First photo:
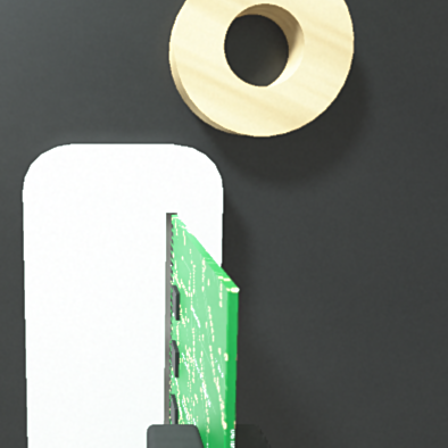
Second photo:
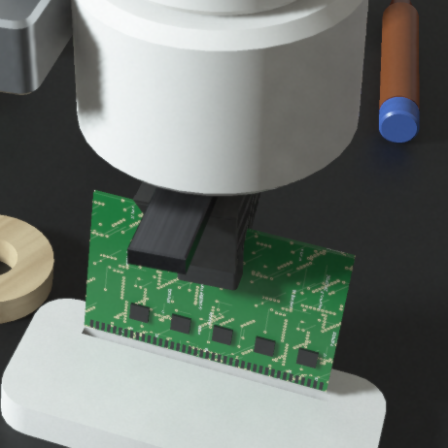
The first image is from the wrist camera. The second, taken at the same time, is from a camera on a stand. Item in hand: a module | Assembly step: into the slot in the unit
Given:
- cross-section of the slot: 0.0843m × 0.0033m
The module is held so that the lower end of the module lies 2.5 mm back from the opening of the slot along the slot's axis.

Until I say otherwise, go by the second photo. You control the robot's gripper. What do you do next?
It's lined up and straight, so push it straight in.
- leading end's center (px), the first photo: [172, 365]
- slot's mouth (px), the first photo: [169, 362]
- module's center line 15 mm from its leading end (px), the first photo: [181, 397]
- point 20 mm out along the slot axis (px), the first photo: [181, 405]
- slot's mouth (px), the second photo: [203, 363]
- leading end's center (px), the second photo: [203, 357]
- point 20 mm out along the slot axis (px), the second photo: [210, 319]
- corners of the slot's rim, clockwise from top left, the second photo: [85, 327], [329, 394], [327, 401], [82, 333]
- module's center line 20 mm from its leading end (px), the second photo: [209, 312]
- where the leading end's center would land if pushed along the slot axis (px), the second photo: [202, 362]
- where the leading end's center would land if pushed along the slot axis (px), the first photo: [171, 360]
